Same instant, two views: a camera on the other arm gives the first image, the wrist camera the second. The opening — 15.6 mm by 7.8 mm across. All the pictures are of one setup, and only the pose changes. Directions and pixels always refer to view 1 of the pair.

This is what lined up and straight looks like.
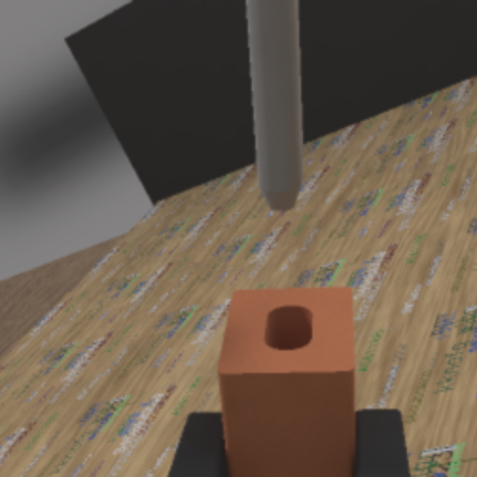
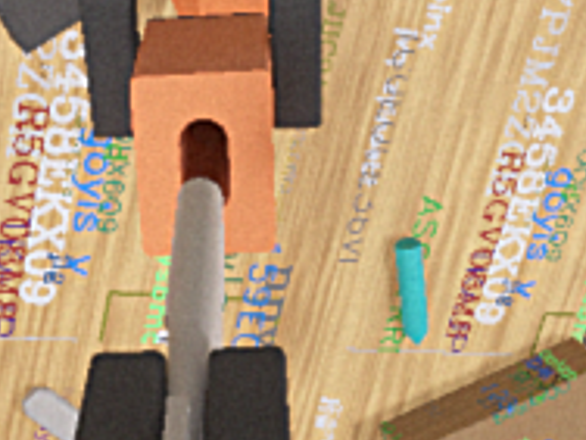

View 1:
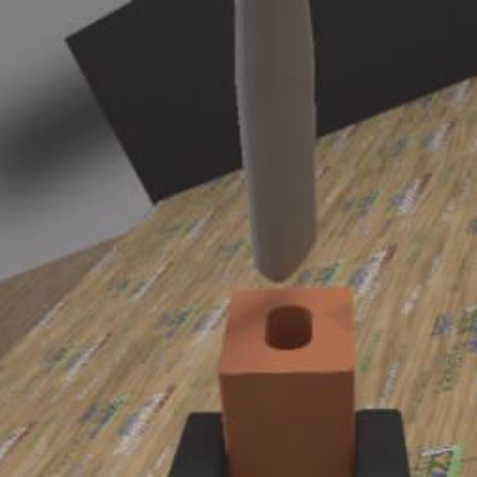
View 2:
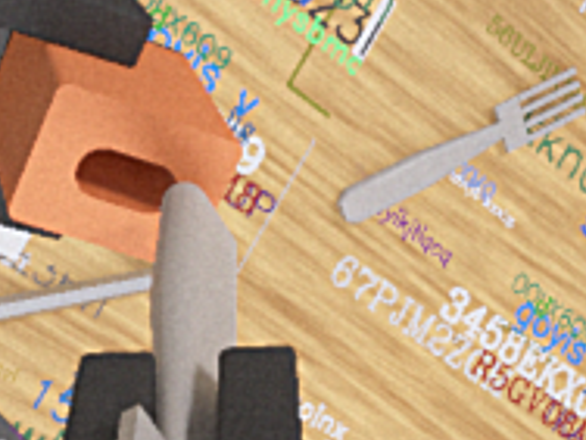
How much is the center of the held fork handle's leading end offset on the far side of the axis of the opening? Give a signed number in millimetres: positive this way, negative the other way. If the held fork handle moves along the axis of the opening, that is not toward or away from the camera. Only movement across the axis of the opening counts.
10.2
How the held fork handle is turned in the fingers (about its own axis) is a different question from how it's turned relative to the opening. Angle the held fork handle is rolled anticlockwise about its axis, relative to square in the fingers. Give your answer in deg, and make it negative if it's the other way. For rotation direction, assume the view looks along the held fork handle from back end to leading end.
29
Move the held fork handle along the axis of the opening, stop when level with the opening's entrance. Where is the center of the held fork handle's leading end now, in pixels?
(287, 299)

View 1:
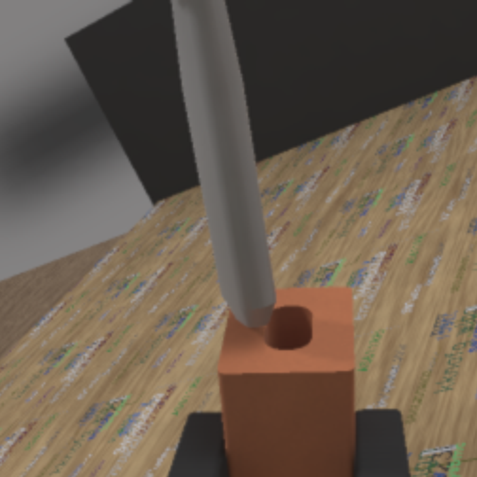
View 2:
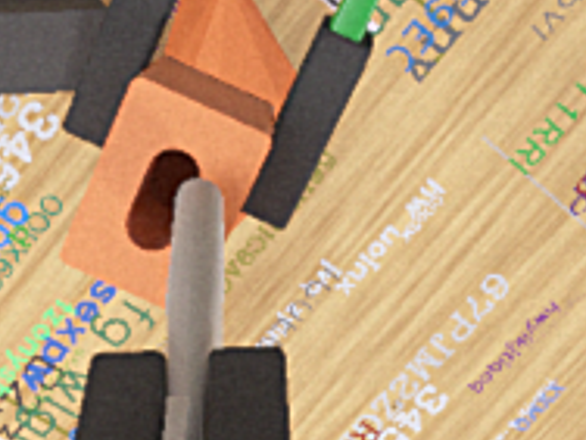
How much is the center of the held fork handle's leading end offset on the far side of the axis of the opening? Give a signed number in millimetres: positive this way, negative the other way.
-0.1
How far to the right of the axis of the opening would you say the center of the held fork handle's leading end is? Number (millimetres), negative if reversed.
-6.0
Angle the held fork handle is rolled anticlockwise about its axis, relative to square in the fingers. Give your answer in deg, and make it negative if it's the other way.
0
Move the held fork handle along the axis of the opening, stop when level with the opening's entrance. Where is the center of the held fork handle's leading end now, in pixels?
(253, 329)

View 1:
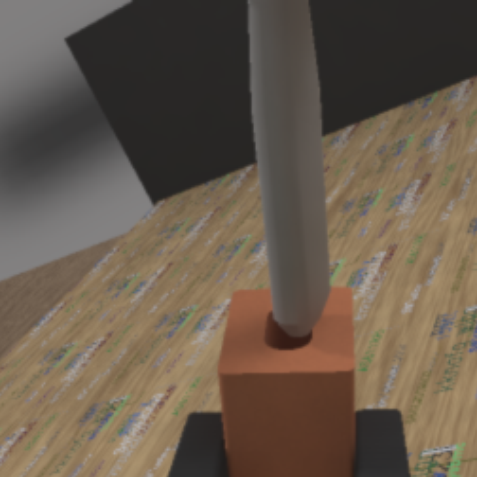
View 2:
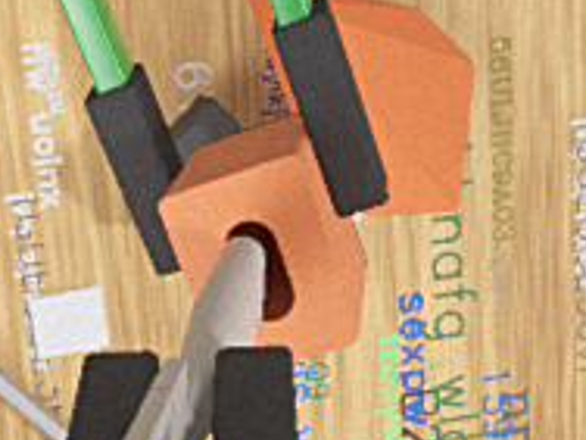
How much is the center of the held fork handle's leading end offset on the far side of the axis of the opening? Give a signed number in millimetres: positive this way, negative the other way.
0.1
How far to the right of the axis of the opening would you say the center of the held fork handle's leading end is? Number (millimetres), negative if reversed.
2.6
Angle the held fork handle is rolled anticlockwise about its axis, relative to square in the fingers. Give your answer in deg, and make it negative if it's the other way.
-5
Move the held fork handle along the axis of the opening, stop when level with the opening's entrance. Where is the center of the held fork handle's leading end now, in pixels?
(304, 325)
